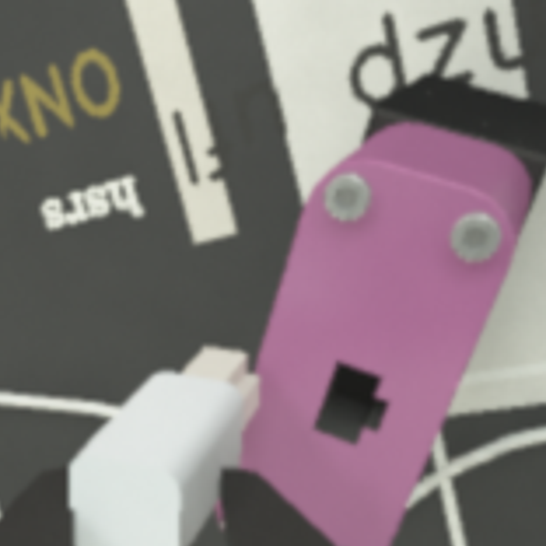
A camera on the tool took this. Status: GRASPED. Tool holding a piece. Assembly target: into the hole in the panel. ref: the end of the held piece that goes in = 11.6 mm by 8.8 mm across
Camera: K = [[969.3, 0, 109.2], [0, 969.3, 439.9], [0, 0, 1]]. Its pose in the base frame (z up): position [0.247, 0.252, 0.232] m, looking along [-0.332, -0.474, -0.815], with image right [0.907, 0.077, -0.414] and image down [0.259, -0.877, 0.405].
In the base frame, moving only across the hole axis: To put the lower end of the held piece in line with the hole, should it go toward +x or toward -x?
+x
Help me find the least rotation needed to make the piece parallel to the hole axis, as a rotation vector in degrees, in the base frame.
[0, -2, 0]
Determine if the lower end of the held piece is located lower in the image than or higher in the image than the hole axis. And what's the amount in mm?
higher, 0.8 mm
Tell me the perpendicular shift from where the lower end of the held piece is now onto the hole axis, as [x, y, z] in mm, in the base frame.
[18.3, 0.7, 0.0]
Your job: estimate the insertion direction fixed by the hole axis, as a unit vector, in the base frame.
[0.00, 0.00, -1.00]
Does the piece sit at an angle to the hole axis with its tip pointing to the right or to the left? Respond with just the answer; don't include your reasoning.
left
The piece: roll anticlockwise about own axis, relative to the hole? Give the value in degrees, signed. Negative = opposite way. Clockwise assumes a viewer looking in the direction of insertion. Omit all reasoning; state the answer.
11.9
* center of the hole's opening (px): (346, 403)
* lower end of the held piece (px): (224, 385)
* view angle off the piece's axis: 27.5 degrees
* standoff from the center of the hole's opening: 2.7 mm
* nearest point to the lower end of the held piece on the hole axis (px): (343, 410)
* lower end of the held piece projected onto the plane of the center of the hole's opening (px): (230, 378)
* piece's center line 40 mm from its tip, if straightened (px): (118, 504)
